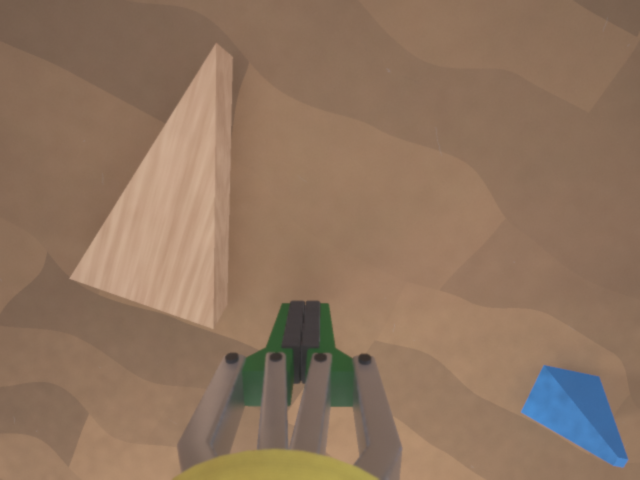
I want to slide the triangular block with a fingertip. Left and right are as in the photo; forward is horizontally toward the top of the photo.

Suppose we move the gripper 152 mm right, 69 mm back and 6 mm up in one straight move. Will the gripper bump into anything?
Yes
